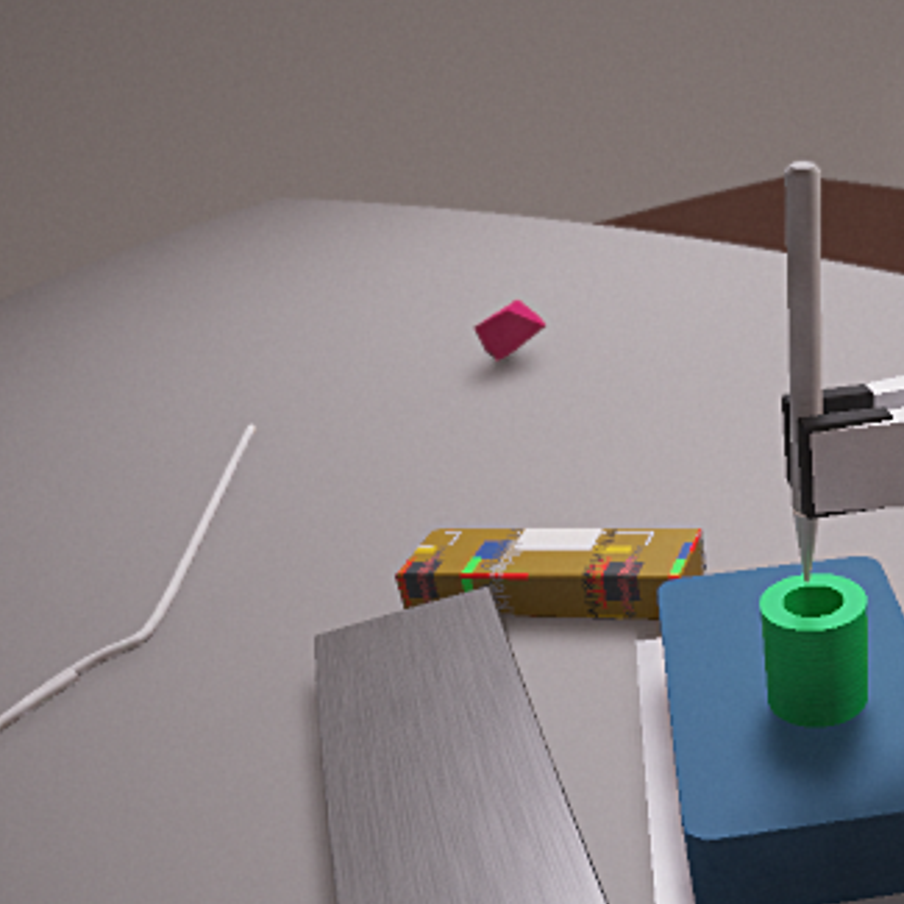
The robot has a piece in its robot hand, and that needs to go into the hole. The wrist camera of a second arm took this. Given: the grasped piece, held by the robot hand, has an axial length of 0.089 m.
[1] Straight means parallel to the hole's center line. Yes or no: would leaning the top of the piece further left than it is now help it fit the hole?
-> yes
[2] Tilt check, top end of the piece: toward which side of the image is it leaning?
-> Right
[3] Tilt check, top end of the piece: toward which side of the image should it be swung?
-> Left
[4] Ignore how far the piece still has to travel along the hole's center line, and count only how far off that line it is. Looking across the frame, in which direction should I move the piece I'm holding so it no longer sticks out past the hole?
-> To the right.
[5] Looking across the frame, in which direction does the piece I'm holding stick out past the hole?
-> To the left.
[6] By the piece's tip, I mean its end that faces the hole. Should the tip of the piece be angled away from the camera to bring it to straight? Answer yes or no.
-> no
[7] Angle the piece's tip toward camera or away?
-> toward
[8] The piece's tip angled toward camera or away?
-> away
